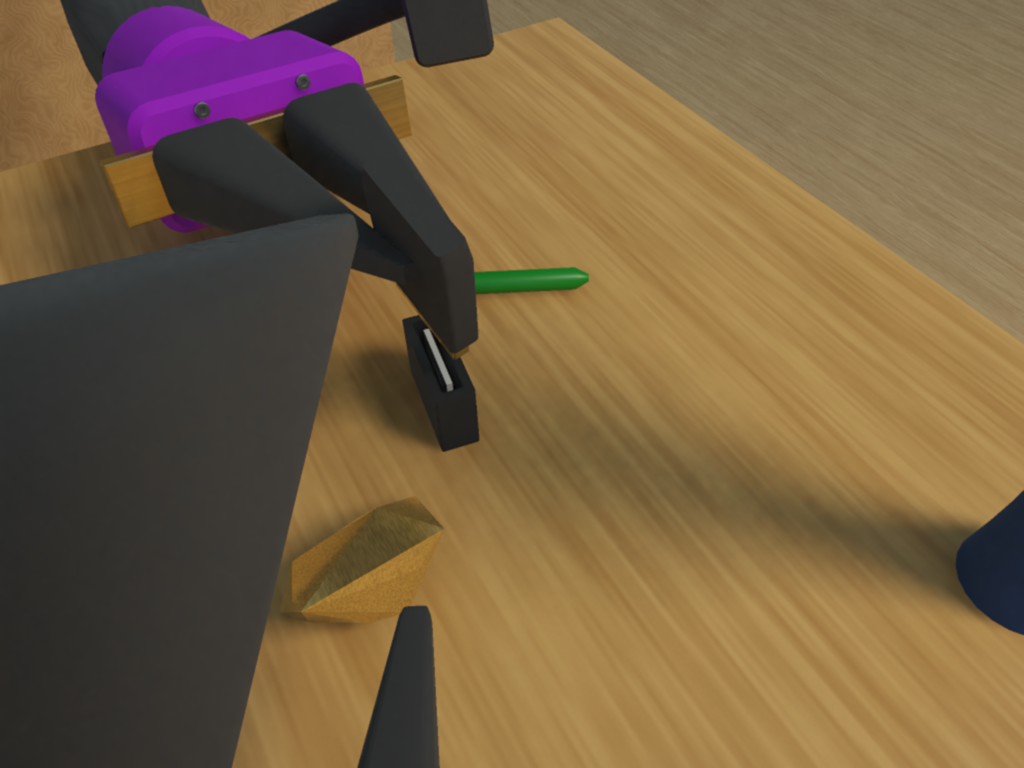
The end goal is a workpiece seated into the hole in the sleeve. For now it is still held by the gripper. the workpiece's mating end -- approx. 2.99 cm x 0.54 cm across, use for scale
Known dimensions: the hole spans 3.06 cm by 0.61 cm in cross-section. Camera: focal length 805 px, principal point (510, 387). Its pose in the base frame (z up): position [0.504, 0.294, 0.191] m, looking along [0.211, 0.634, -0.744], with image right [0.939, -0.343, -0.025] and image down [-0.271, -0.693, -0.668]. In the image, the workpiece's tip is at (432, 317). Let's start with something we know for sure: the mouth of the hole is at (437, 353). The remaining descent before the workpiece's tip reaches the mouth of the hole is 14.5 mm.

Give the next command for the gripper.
Tilt the workpiece's top 16° away from the camera, pivoting on its tip. Turn it 16° clockwise, as seen from its top. Then slide it straight in.
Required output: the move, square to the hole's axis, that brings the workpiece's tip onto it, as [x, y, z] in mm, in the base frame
[0.0, 0.0, 0.0]
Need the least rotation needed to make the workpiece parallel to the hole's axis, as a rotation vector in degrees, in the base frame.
[-16, 4, 0]
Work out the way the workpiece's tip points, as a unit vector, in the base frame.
[0.07, 0.28, -0.96]
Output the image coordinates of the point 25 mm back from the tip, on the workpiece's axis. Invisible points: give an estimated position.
(424, 267)
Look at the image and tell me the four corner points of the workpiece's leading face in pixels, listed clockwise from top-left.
(395, 285), (411, 276), (470, 350), (454, 361)
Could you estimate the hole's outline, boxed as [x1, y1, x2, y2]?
[413, 317, 463, 393]
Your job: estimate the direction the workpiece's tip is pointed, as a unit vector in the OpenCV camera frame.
[0.00, 0.43, 0.90]
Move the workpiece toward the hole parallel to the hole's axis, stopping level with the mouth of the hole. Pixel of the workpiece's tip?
(437, 353)
